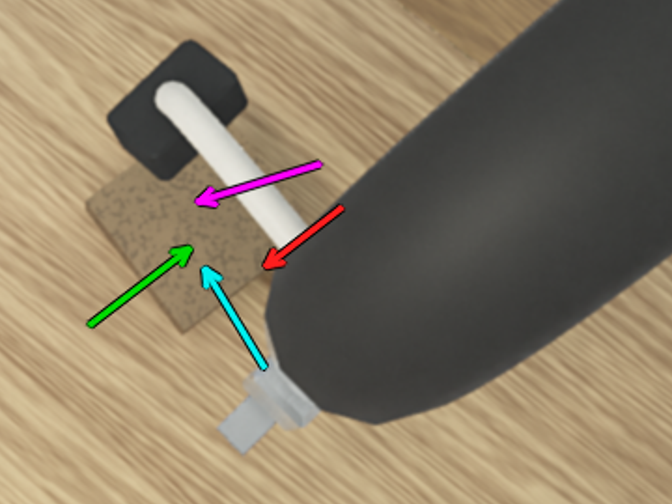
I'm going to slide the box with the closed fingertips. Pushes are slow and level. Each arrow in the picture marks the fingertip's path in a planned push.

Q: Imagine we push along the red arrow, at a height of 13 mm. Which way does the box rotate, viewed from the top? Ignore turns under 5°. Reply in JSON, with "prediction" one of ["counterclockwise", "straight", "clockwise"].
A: {"prediction": "clockwise"}

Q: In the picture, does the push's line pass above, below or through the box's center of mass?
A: Below it

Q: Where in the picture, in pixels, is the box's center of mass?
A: (198, 219)

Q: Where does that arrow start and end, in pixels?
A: From (340, 208) to (266, 266)
